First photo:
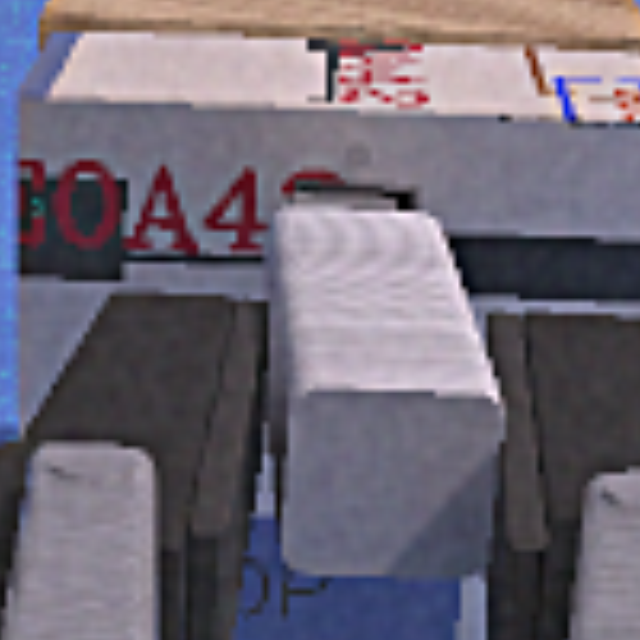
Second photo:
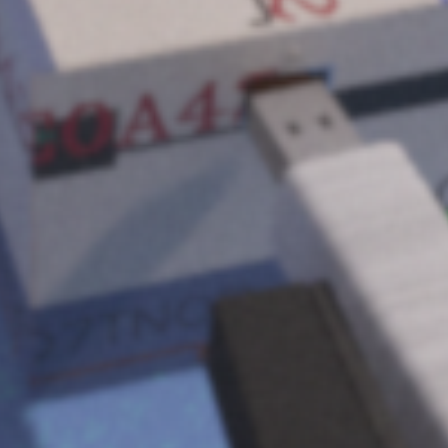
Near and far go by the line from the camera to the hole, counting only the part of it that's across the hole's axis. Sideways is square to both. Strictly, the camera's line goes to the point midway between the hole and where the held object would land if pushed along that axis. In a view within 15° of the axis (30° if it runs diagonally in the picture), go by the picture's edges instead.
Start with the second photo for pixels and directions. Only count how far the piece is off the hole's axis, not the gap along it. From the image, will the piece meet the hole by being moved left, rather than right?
No
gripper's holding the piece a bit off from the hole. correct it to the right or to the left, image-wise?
to the right
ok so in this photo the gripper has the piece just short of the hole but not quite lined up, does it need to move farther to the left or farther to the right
farther to the right
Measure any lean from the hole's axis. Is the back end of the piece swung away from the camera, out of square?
Yes
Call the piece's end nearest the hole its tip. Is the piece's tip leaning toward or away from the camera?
It's leaning toward the camera.
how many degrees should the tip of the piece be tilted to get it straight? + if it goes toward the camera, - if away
-2°
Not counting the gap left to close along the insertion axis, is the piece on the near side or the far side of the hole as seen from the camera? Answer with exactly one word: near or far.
near
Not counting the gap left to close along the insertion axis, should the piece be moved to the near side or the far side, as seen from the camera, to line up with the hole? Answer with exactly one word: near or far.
far
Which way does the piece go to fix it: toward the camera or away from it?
Away from the camera, 0.9 mm.
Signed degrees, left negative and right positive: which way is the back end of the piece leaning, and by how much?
+4°
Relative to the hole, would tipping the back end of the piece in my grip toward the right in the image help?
No
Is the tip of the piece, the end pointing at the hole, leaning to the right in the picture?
No
